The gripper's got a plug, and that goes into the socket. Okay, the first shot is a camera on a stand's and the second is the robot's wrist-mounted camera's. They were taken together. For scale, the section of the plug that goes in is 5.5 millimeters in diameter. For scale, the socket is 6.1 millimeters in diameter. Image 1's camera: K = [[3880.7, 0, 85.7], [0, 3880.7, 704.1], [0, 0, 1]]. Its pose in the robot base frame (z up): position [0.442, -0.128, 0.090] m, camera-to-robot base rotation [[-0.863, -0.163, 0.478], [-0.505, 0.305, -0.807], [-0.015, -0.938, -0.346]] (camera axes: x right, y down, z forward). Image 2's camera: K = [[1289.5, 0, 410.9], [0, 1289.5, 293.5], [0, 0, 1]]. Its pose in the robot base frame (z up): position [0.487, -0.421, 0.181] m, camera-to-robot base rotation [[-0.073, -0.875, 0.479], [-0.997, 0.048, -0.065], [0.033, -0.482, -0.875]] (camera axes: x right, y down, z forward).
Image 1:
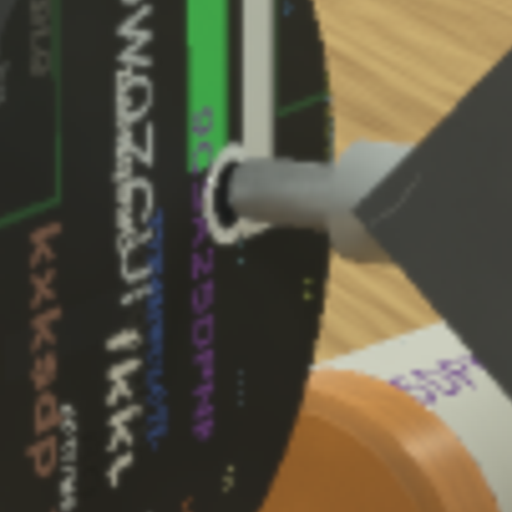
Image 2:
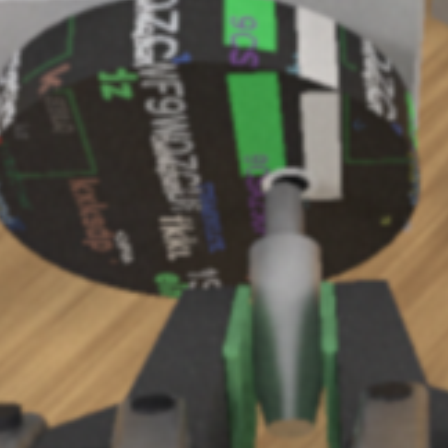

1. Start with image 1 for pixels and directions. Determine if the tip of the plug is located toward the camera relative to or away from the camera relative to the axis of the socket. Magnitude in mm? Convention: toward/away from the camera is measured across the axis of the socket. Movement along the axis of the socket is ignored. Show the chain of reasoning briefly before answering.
Image 1: tip at [238, 187], socket at [229, 194]
Image 2: tip at [283, 189], socket at [290, 184]
Let g be the gap along the axis, d the offset away from image 1's camera, and s the offset downward in image 1
s ≈ -0.6 mm
In image 1 it looks 0.7 mm out along the axis: 0.89 g + 0.46 d = 0.7
In image 2 it looks -1.1 mm across the axis (right is positive): 0.98 d - 0.22 s = -1.1
Solving: g = 1.4 mm, d = -1.3 mm
=> Toward, 1.3 mm
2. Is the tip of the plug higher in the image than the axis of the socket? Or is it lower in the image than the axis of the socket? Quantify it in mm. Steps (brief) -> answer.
Tip at [238, 187], socket at [229, 194]
Gap along the axis ≈ 1.5 mm
Pushed straight in, it lands at [223, 186]
Its miss has a component of 7.6 px up in the image
Scale that way ≈ 11.79 px/mm
Offset = 7.6 / 11.79 = 0.6 mm
=> Higher, 0.6 mm
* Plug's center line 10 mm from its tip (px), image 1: [343, 199]
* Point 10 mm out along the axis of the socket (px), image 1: [333, 206]
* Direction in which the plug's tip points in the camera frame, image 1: [-0.86, -0.16, 0.48]
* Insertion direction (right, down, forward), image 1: [-0.86, -0.16, 0.48]
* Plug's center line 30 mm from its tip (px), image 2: [288, 367]
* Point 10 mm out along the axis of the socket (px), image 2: [292, 240]
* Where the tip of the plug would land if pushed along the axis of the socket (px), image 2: [282, 181]
